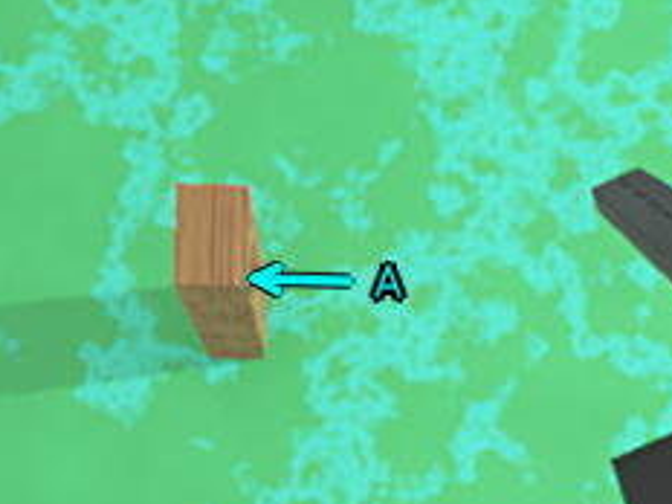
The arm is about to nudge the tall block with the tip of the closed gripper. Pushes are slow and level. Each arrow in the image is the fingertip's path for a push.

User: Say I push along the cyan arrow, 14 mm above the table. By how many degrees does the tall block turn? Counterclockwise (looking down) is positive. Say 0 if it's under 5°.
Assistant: 21
